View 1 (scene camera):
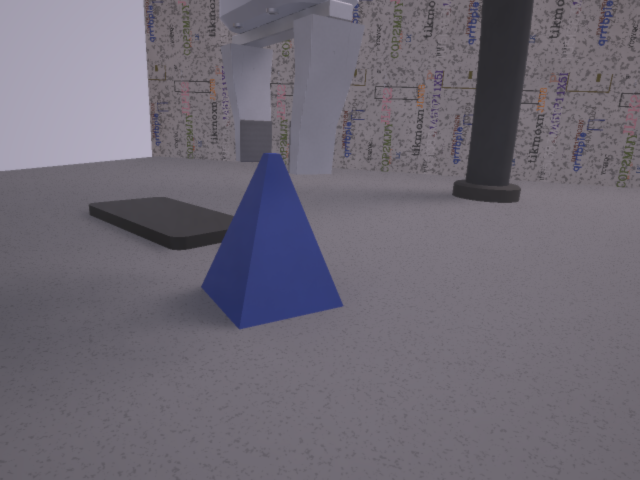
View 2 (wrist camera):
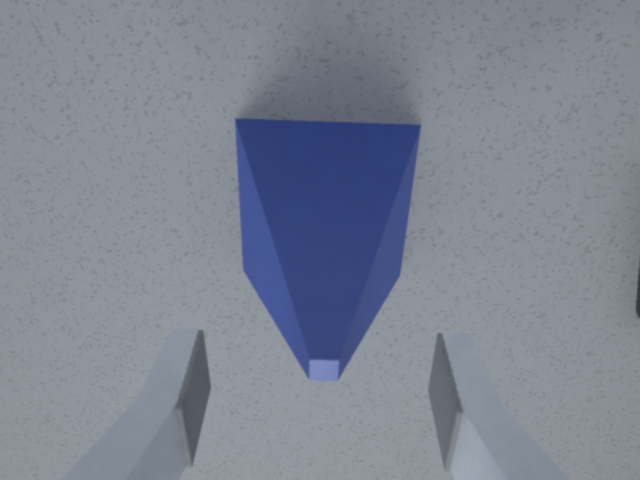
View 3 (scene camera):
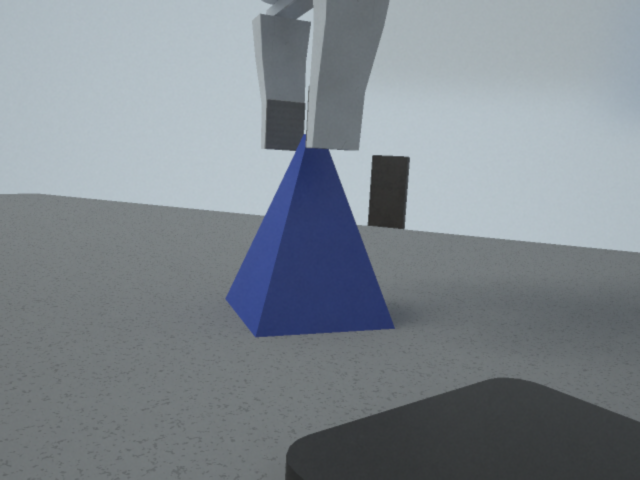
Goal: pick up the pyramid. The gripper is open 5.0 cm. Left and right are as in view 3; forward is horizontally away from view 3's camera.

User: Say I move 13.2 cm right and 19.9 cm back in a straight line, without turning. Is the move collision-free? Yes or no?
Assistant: No
